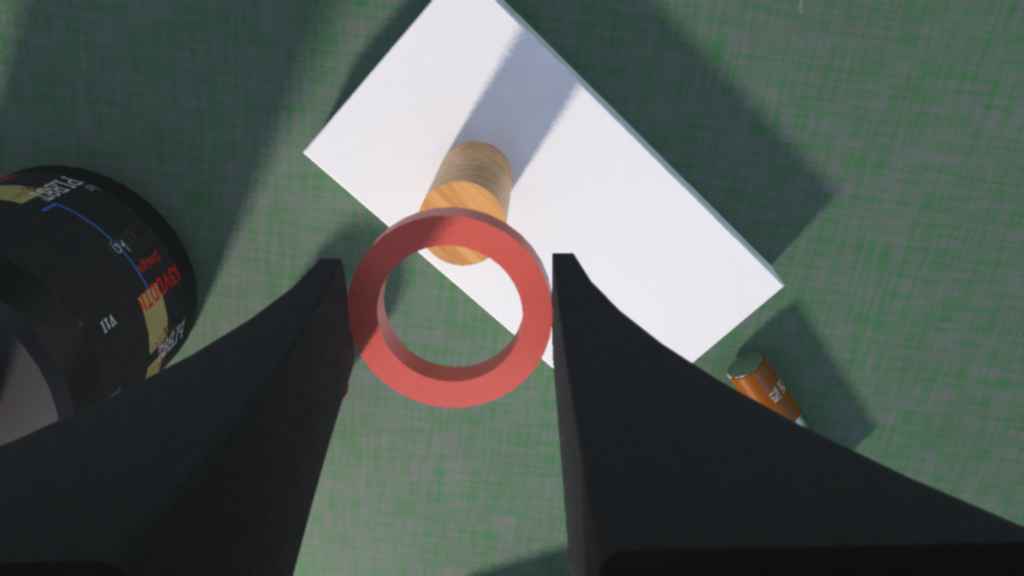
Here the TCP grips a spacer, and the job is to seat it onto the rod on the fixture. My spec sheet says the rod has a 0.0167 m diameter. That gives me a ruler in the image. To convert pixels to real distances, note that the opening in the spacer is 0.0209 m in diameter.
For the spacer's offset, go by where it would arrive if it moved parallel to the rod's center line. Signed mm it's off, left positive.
-2 mm
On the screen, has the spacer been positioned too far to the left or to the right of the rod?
It has been positioned too far to the right.
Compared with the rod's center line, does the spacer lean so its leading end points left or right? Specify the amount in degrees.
1° right
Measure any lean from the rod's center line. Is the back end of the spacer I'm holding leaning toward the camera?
Yes.
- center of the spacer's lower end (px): (453, 302)
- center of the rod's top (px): (461, 224)
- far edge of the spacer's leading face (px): (429, 388)
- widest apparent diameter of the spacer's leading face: 198 px
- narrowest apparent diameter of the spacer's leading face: 183 px
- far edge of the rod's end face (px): (450, 264)
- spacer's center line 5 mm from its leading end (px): (449, 315)
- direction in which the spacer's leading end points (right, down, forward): [0.04, -0.33, 0.94]
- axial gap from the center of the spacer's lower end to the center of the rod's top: 34 mm
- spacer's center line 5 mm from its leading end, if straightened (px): (450, 317)
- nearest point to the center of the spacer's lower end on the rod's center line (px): (439, 298)
